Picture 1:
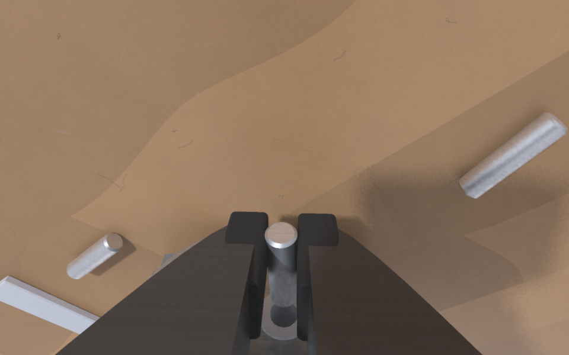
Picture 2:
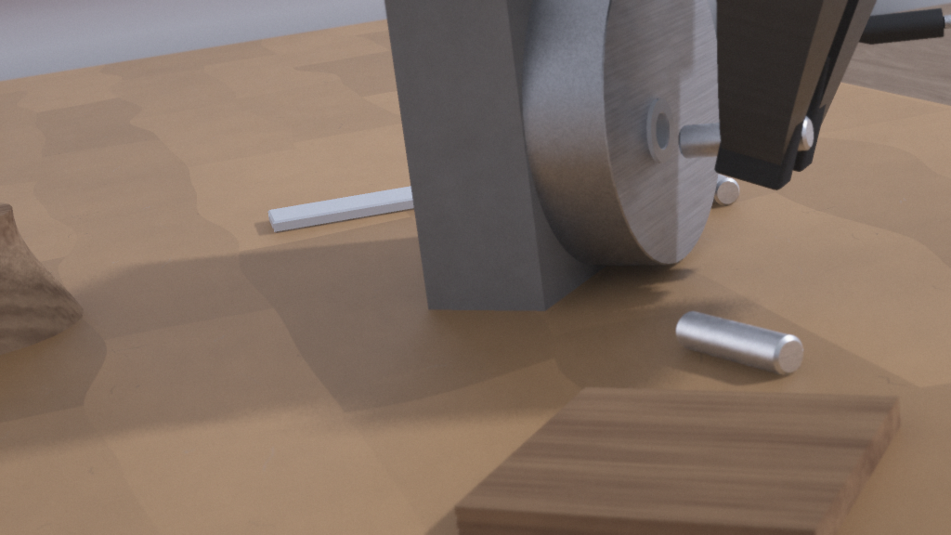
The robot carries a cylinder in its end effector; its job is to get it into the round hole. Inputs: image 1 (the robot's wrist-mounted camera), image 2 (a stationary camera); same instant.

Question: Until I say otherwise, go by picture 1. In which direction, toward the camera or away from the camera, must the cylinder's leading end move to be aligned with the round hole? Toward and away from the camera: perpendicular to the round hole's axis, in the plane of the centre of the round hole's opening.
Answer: Toward
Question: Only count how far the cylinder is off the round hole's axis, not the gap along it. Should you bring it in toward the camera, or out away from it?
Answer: In toward the camera
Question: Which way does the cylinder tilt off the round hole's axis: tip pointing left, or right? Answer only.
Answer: Right
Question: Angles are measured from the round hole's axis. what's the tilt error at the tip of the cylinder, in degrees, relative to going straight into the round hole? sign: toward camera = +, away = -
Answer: -2°
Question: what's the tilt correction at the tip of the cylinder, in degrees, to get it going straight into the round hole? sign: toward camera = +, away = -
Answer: +2°
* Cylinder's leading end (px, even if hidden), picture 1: (283, 295)
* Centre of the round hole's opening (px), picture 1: (283, 313)
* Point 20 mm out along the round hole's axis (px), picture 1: (284, 274)
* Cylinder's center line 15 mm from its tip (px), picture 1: (282, 267)
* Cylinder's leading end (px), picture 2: (682, 142)
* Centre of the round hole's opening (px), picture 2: (662, 130)
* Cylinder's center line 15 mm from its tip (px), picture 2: (745, 137)
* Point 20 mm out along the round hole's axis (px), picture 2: (745, 127)
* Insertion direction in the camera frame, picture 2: [-0.89, 0.00, 0.46]
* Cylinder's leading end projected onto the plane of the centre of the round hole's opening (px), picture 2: (664, 142)
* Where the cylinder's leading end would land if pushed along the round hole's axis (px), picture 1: (283, 303)
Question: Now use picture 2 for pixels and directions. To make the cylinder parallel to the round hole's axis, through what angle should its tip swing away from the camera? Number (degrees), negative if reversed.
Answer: +1
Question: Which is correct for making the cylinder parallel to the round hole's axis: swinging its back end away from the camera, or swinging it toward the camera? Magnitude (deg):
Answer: Toward, 1°
